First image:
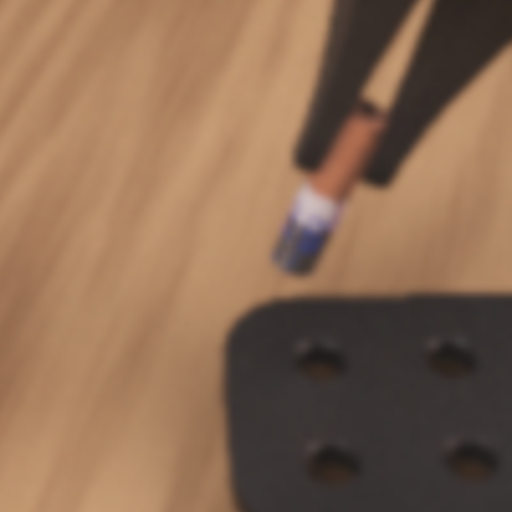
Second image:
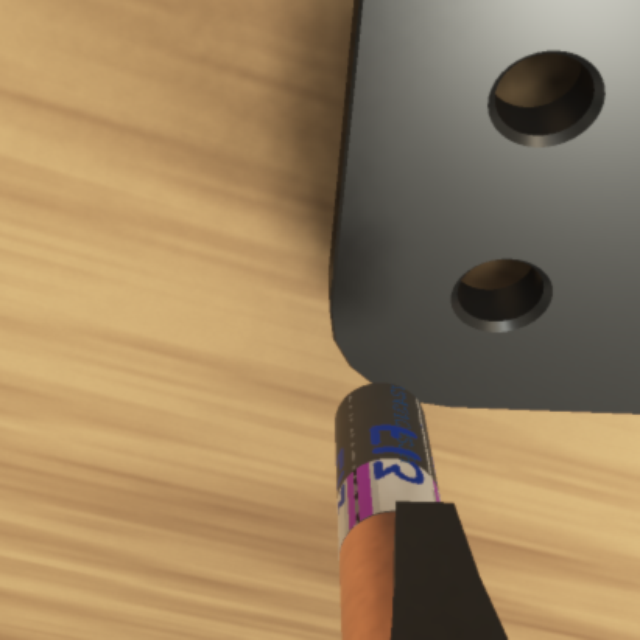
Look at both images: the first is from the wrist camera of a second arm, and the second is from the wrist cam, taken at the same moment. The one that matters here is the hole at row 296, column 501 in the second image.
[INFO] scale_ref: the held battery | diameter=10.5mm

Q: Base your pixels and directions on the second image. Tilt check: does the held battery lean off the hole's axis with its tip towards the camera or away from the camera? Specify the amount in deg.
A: away, 18°

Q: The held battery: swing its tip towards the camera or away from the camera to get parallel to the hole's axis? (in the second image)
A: towards

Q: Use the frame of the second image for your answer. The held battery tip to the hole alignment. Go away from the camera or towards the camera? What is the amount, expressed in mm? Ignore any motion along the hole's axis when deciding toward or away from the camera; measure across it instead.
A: towards, 2.0 mm

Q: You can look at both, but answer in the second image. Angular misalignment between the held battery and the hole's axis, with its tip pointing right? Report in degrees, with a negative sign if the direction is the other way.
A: -3

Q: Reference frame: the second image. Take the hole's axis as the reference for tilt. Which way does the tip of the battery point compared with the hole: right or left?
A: Left

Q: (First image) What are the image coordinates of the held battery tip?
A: (292, 263)

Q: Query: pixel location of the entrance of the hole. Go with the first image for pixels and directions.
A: (320, 360)

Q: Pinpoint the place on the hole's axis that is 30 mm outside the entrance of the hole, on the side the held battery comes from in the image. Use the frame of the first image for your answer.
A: (329, 261)

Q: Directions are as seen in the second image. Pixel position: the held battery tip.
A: (379, 420)

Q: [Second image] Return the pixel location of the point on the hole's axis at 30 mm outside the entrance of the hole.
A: (552, 512)

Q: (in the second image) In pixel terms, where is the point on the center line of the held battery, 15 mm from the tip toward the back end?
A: (389, 507)

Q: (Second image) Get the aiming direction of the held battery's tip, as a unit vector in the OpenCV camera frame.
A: [0.01, -0.25, 0.97]

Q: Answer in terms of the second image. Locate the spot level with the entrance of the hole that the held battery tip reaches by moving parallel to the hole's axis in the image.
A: (372, 324)

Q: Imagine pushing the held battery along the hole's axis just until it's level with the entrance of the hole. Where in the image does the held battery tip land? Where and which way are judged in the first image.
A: (289, 310)

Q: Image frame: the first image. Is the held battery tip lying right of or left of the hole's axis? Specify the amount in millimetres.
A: left, 7.9 mm

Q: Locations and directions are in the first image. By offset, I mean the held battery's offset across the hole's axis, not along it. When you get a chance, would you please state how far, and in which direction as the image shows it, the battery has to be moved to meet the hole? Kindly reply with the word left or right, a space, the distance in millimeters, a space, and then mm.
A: right 7.9 mm
